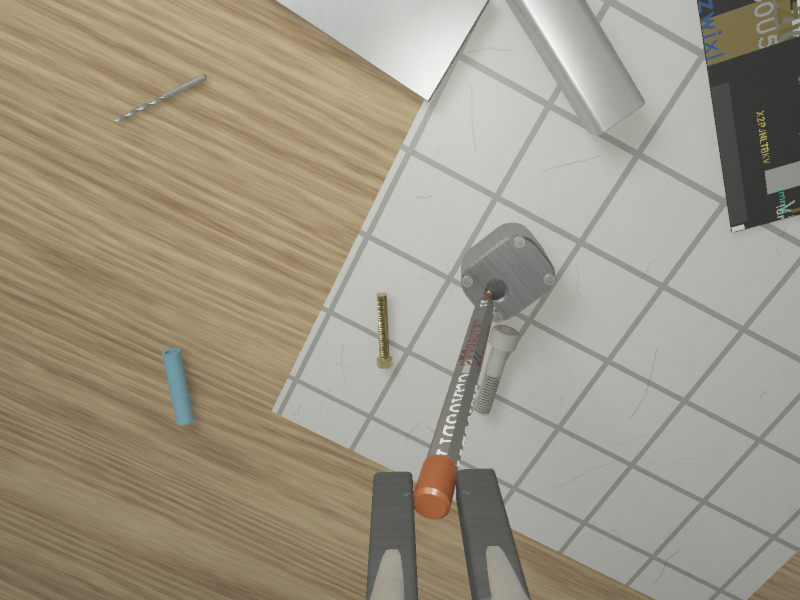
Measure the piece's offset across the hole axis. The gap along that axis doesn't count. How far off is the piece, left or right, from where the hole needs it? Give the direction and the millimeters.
3.2 mm left

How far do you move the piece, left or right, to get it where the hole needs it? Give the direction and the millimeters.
3.2 mm right

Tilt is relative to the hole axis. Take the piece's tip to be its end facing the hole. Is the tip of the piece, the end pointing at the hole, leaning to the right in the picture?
Yes

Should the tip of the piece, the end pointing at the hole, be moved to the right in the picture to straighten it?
No

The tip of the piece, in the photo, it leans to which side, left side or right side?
right

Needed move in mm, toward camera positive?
-1.2 mm
